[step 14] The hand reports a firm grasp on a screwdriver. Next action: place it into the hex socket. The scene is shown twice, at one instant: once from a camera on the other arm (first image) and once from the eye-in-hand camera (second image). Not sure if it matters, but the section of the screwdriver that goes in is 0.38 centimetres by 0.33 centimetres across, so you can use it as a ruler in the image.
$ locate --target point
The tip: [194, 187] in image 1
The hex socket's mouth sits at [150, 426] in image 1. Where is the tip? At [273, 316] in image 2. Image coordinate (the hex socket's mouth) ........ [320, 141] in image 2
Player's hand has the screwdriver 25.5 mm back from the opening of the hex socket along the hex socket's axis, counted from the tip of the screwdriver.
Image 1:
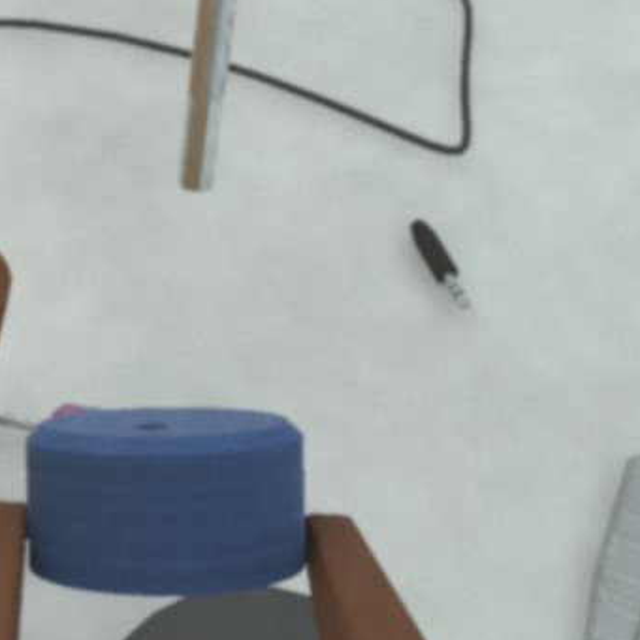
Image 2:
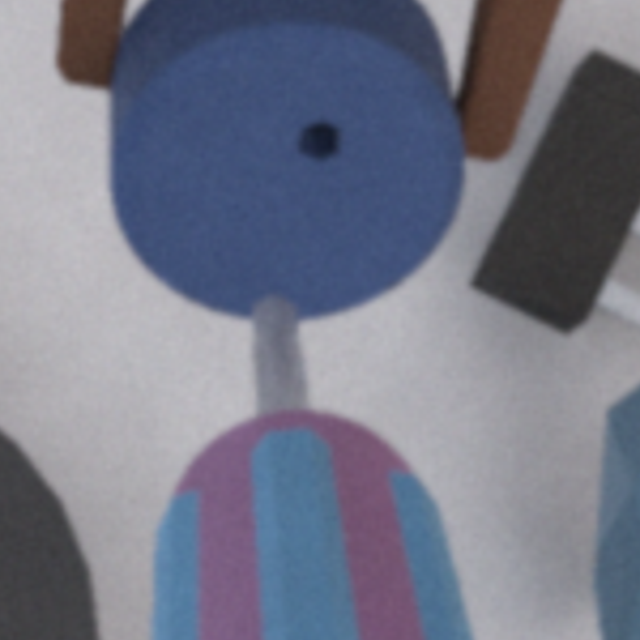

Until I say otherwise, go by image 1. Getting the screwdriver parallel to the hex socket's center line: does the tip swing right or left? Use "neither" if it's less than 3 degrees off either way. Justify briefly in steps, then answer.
Tip at [194, 187]
10 mm back along its center line: [205, 95]
If it were straight, that would be at [193, 93]
The difference has a component of 11.8 px right
At about 9.57 px/mm, that's 11.8 / 9.57 = 1.2 mm
Its back end leans asin(1.2 / 10) = 7° that way, so its tip points left
Answer: right
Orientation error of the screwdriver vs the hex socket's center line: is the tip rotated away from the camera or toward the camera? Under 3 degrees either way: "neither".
away
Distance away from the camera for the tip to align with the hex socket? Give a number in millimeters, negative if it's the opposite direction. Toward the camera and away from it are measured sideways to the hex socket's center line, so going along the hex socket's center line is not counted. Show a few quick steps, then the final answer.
Image 1: tip at [194, 187], hex socket at [150, 426]
Image 2: tip at [273, 316], hex socket at [320, 141]
Let g be the gap along the axis, d the offset away from image 1's camera, and s the offset to the right in image 1
s ≈ 5.2 mm
In image 1 it looks 25.5 mm out along the axis: 0.99 g + 0.12 d = 25.5
In image 2 it looks 13.1 mm out along the axis: 0.54 g + 0.78 d - 0.33 s = 13.1
Solving: g = 25.6 mm, d = 1.3 mm
Answer: -1.3
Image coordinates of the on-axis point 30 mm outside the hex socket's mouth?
[145, 145]
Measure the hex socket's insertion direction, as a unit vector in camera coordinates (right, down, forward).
[0.02, 1.00, 0.07]
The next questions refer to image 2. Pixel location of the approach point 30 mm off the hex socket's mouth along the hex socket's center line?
[346, 349]
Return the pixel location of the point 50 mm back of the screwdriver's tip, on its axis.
[295, 514]
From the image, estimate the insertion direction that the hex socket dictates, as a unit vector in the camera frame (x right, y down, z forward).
[-0.01, -0.61, 0.79]
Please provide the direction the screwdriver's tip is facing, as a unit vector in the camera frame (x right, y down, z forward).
[0.02, -0.28, 0.96]
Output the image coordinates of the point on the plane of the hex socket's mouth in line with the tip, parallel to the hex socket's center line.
[257, 141]
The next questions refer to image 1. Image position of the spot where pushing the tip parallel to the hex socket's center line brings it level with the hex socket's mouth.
[198, 424]
